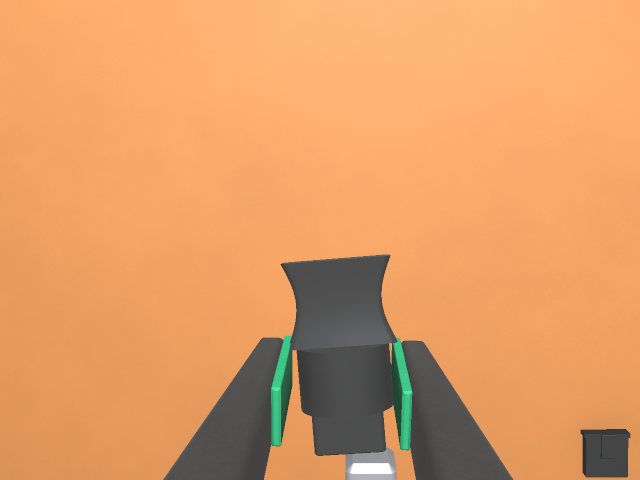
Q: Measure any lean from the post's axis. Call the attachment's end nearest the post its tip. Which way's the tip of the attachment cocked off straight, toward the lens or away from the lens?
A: Toward
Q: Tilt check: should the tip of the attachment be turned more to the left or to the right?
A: left
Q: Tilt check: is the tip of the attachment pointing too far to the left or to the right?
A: right
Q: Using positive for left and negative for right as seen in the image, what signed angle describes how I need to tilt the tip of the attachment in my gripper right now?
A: 3.9°
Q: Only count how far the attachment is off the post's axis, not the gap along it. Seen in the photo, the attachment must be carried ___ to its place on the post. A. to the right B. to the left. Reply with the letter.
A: A
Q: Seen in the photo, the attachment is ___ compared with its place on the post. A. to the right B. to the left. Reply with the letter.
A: B
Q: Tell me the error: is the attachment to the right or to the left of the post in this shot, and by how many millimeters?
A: To the left, 4.4 millimeters
